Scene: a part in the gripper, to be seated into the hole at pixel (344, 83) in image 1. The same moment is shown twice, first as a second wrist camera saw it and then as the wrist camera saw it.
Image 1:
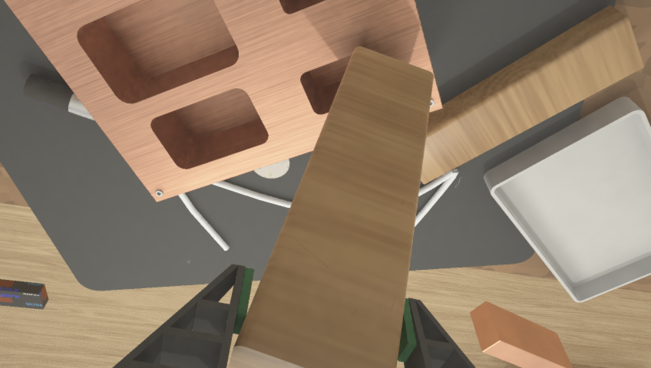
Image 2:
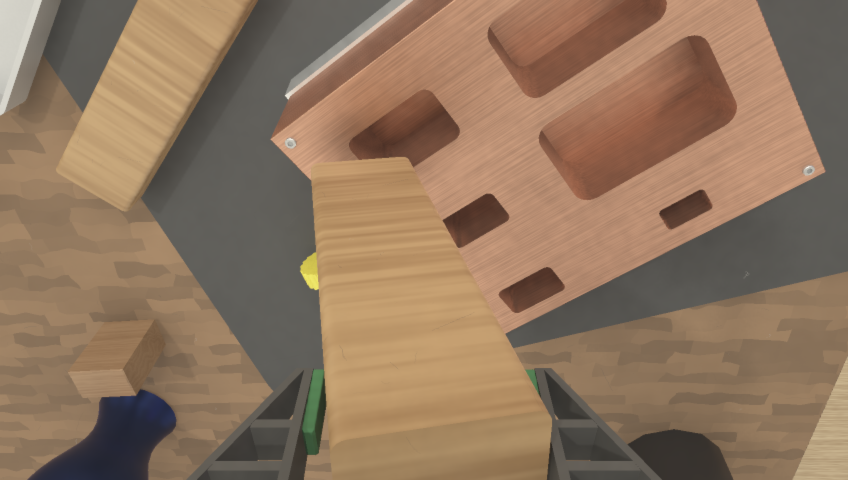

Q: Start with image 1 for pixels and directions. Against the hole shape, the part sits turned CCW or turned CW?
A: CW
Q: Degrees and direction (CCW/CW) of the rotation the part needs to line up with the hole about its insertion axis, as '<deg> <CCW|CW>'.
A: 37 CCW
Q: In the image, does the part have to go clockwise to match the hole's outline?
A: No.
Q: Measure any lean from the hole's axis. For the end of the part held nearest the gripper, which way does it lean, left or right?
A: left
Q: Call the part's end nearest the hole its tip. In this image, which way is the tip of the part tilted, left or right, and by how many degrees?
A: Right, 15 degrees
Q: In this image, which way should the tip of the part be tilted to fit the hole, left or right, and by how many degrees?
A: Left, 15 degrees
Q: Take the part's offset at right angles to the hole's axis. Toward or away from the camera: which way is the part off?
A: Toward the camera
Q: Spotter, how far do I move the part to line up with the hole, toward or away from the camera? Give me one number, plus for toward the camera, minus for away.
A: -4.1 mm
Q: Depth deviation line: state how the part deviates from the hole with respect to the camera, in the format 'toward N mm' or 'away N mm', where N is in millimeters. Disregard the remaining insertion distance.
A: toward 4.1 mm
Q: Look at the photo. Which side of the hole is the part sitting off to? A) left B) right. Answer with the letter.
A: B
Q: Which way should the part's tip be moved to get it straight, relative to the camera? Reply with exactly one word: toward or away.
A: away
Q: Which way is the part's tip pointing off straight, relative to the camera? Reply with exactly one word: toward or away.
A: toward
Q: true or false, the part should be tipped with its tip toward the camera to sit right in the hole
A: false
